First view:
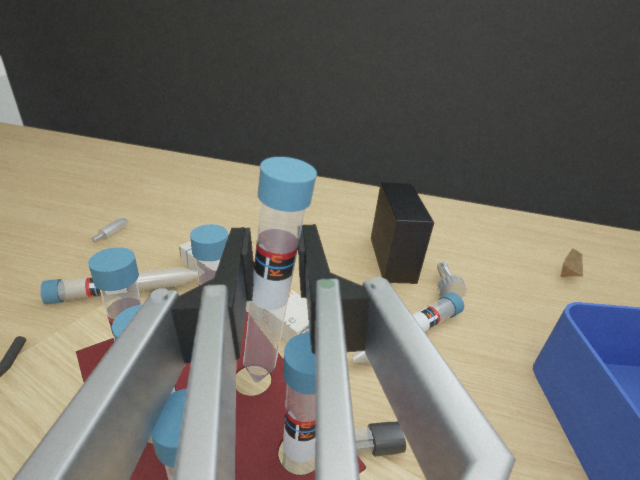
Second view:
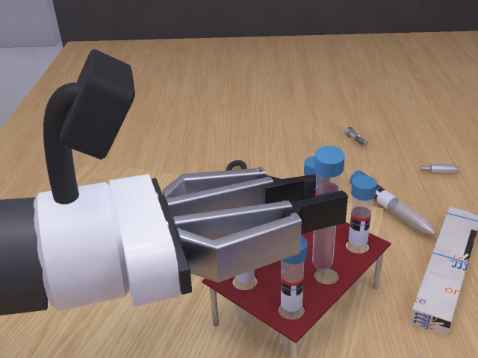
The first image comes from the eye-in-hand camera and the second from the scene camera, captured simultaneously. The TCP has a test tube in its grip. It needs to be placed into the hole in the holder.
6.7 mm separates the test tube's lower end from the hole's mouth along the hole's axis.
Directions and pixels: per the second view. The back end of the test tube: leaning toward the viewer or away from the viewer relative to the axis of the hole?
Toward

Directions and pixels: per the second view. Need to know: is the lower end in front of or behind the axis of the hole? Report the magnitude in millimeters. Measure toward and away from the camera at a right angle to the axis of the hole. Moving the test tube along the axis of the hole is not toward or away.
5 mm in front

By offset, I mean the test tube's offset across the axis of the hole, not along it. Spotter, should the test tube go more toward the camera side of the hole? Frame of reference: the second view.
No

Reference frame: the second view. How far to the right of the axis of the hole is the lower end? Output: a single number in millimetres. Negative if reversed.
-4

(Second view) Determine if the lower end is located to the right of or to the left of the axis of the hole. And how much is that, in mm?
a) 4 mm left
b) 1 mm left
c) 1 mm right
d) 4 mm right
a
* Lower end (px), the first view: [257, 379]
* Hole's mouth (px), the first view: [252, 378]
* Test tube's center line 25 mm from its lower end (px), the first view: [262, 346]
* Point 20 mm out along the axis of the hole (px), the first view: [252, 351]
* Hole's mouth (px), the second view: [326, 274]
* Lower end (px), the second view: [321, 272]
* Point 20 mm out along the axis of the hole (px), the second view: [328, 255]
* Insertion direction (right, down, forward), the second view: [0.03, 0.83, 0.56]
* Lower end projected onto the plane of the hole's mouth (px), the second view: [321, 278]
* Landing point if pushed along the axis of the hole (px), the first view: [257, 387]
